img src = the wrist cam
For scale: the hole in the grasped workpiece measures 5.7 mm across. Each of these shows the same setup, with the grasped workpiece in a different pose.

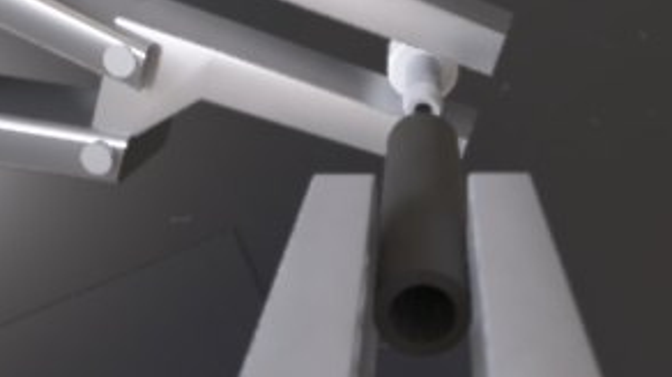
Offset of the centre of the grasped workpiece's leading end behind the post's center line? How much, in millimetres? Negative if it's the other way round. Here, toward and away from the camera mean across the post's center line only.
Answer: 0.0

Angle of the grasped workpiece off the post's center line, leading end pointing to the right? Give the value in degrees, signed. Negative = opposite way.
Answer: 0

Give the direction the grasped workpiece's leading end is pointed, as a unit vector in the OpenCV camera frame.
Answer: [-0.03, -0.34, 0.94]

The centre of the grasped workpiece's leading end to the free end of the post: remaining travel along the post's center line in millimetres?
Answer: 10.8 mm

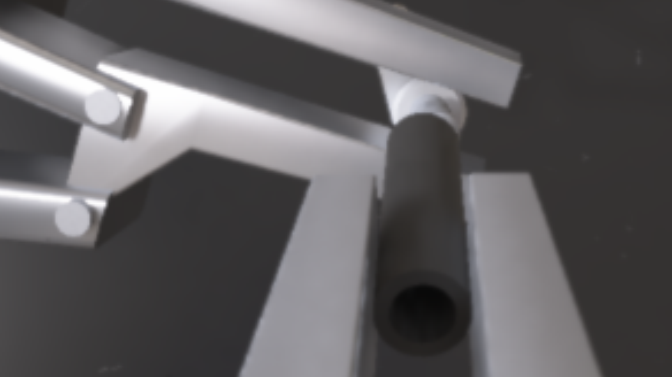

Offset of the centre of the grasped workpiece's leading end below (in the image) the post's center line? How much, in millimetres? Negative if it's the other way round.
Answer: 0.1

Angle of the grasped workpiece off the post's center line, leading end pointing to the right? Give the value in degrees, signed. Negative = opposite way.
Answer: 5

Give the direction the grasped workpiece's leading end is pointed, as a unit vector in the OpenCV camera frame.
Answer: [-0.03, -0.34, 0.94]

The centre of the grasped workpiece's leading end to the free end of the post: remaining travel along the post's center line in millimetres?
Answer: Unclear from nearly end-on: about 0 to 5 mm. A side view would settle it.

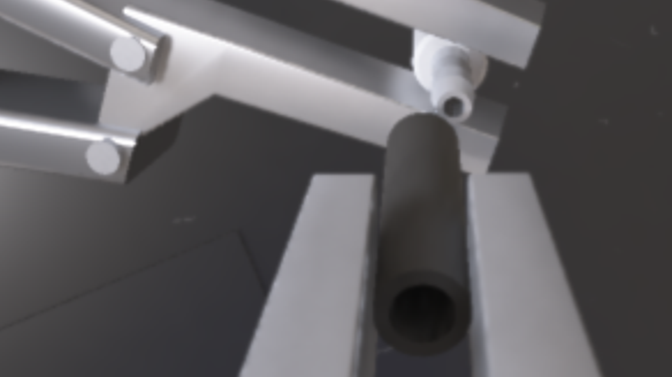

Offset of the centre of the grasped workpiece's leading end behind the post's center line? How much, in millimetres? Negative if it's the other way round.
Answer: 3.5

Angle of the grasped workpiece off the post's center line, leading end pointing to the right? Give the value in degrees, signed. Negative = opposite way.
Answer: 0

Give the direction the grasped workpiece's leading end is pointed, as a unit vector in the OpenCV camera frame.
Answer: [-0.03, -0.34, 0.94]

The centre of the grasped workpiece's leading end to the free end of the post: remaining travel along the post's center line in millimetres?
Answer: 2.6 mm

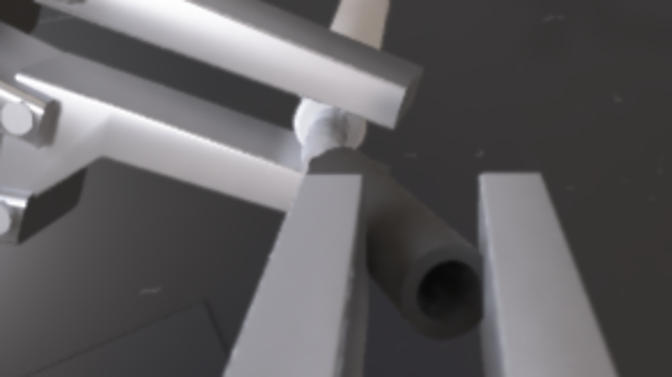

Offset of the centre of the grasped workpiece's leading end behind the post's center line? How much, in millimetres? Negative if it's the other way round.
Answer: -1.7

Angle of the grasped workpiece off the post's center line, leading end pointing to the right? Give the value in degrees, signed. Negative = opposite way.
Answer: -17

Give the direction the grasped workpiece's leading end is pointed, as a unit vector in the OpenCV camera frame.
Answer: [-0.35, -0.18, 0.92]

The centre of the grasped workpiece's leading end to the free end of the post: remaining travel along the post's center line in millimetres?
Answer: 7.9 mm

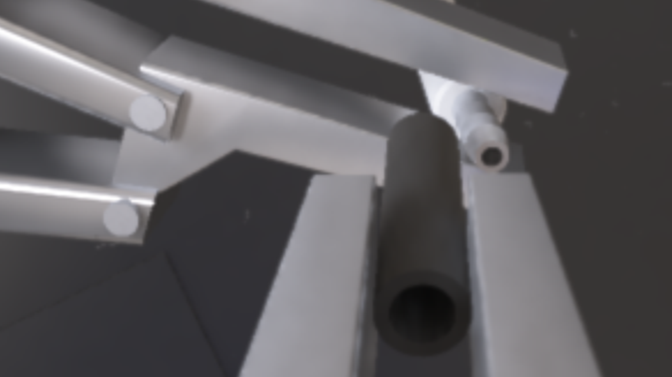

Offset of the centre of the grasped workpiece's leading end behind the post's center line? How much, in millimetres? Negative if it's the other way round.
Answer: -4.8

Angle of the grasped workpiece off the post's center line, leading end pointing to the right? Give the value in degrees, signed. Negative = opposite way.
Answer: 6

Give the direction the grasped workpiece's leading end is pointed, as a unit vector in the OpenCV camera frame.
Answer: [-0.03, -0.34, 0.94]

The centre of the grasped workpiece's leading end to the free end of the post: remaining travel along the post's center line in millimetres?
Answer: 0.6 mm
